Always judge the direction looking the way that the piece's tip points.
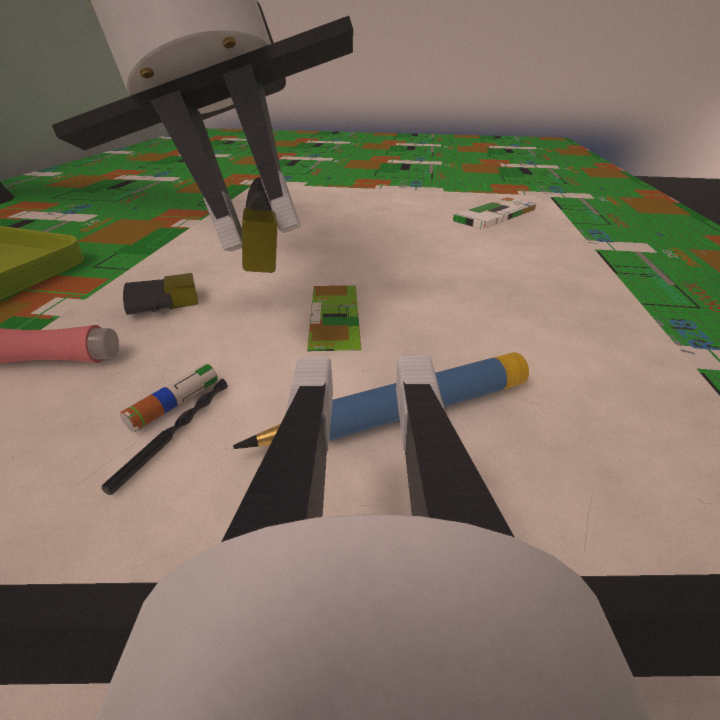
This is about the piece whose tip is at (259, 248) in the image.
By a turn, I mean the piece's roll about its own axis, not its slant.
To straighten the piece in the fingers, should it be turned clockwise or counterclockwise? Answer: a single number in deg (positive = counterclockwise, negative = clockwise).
-25
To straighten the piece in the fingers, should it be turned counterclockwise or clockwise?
Clockwise
